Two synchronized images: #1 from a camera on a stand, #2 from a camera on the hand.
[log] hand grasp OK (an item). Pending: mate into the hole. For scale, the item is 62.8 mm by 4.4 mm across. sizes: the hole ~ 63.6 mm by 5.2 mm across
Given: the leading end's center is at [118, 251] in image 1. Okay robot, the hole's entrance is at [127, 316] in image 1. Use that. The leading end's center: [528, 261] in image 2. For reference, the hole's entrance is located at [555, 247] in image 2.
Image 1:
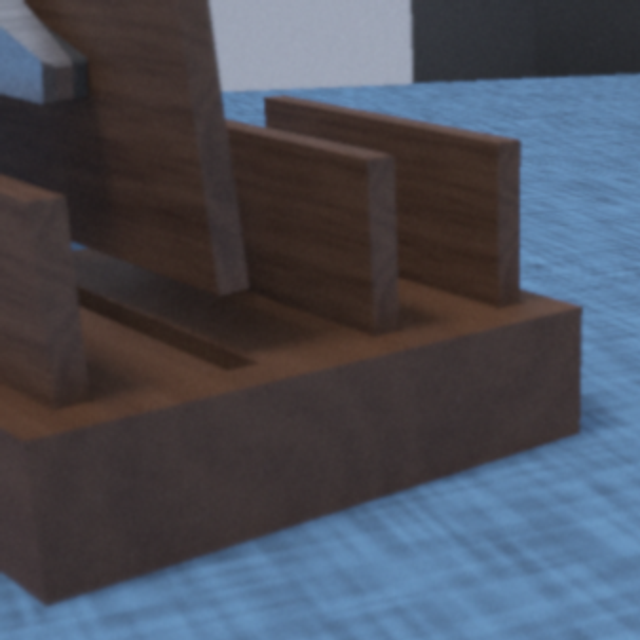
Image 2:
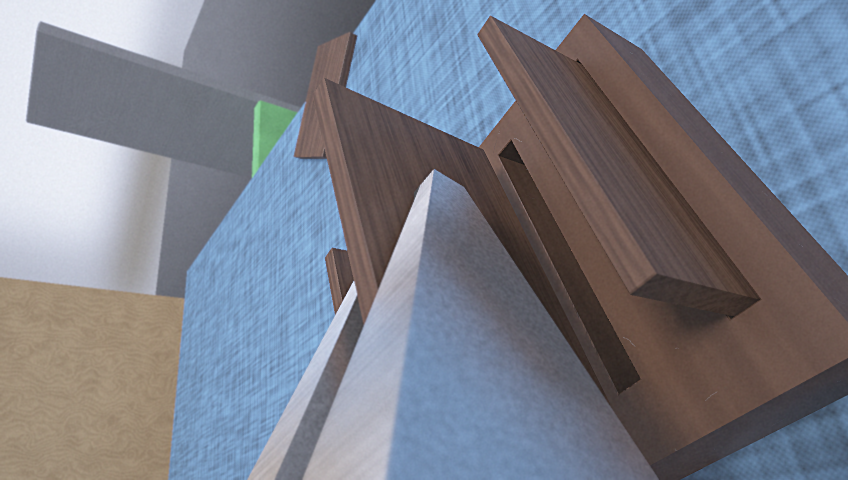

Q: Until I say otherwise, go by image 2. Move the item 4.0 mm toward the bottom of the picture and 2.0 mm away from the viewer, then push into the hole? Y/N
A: No. That move goes the wrong way. Swing the item's rear end 3° toward the bottom of the picture and 3° away from the viewer, pivoting on its leading end. Move the item 4.0 mm toward the top of the picture and 2.0 mm away from the viewer. Then push it straight in.
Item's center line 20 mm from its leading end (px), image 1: [94, 113]
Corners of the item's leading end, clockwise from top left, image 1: [9, 220], [36, 214], [249, 289], [219, 297]
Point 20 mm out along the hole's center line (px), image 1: [112, 179]
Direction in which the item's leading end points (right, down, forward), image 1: [0.03, 0.91, 0.41]
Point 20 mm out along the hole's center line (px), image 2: [482, 228]
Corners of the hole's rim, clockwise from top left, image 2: [510, 139], [640, 379], [618, 394], [497, 155]
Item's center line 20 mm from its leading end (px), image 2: [452, 237]
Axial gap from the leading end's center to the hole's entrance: 8.6 mm
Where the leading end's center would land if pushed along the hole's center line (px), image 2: [558, 267]
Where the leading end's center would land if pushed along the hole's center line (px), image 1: [124, 308]
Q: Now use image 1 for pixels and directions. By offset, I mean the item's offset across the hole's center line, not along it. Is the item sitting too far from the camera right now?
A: Yes
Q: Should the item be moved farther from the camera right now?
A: No
